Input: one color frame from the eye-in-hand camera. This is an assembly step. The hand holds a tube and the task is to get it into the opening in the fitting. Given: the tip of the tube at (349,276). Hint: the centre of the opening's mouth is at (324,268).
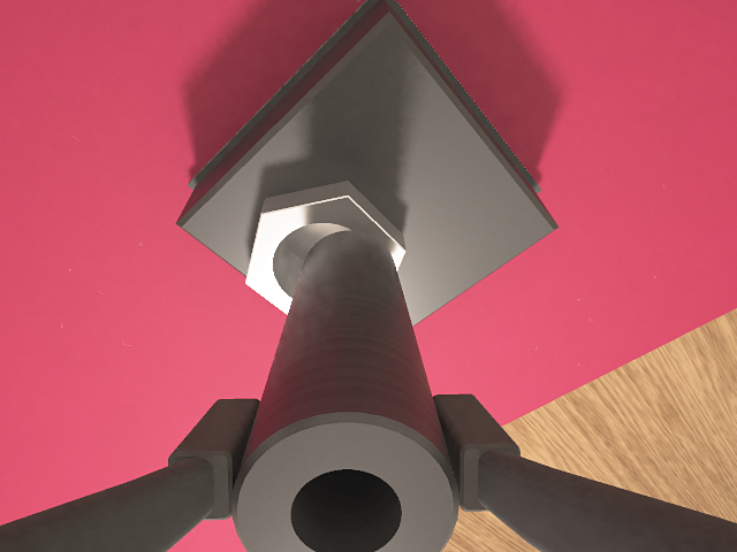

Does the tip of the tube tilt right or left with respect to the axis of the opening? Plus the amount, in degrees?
1.2° right
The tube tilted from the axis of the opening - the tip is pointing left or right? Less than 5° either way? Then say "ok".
ok
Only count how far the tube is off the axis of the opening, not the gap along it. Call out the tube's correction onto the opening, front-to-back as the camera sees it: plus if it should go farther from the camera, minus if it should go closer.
+1.8 mm
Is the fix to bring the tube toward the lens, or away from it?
Away from the lens, 1.8 mm.
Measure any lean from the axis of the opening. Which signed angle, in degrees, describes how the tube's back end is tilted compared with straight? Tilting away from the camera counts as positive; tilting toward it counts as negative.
-17.3°
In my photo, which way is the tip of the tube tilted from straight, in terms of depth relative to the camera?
Away from the camera
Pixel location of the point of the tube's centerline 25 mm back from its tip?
(349,304)
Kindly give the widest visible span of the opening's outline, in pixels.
103
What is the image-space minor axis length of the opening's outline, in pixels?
85
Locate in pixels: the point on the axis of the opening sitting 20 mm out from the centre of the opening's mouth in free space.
(322,304)
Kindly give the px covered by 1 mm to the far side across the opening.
2.4
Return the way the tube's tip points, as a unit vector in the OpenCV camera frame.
[-0.04, -0.32, 0.95]
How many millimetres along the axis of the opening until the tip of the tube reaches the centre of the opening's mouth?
7.4 mm
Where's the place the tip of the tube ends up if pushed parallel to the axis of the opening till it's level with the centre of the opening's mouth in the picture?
(349,264)
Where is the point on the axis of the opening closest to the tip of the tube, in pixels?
(323,280)
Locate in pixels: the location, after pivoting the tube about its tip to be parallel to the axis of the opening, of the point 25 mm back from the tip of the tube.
(350,326)
